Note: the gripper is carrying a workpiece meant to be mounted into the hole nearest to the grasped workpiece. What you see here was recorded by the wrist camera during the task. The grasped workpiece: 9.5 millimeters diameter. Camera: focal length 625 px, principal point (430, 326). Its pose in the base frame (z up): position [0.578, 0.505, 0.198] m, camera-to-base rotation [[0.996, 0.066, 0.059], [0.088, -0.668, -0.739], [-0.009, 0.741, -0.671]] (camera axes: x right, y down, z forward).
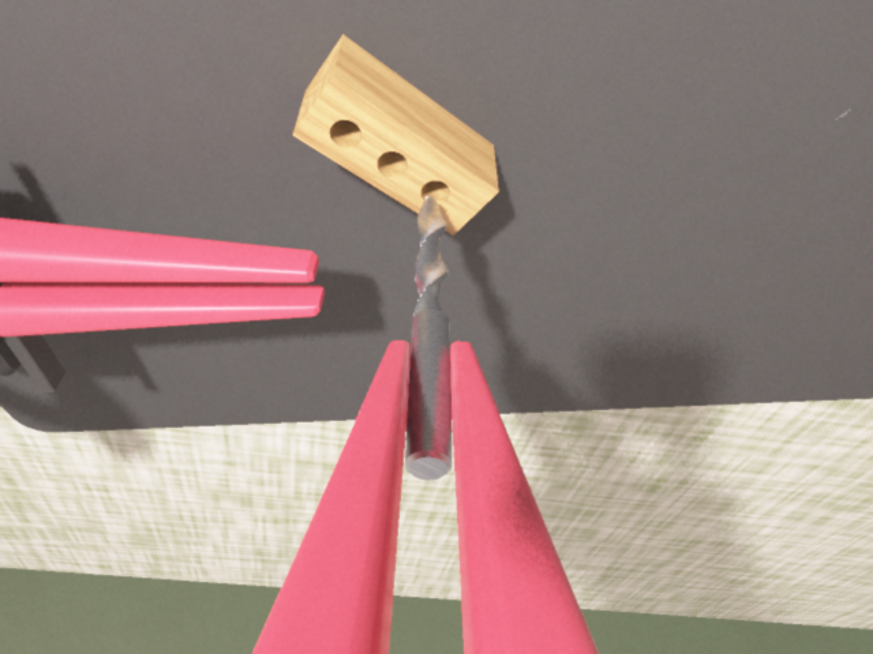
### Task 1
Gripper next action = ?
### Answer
Swing the workpiece's back end 6.6 degrees farther from the camera, pivoting on its leading end. Move the workpiece 0.8 mm right. Then push it straight in.

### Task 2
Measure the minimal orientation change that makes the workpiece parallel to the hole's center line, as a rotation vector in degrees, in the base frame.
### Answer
[7, 1, 0]

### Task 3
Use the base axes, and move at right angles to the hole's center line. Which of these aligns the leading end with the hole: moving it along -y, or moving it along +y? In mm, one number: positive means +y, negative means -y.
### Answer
0.1

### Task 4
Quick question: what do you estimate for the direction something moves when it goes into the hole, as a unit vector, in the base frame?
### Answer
[0.00, 0.00, -1.00]

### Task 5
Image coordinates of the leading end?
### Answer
(432, 208)

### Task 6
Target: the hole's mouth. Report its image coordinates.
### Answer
(435, 192)

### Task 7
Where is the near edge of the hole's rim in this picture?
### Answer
(435, 180)

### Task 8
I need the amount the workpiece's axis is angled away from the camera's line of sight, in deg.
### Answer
30.5 degrees

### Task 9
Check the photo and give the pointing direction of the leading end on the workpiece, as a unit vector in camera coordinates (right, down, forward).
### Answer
[0.01, -0.66, 0.75]

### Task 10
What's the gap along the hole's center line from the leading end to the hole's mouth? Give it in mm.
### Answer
8.3 mm

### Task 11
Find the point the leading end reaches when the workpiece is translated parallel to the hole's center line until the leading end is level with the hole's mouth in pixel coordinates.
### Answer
(432, 193)
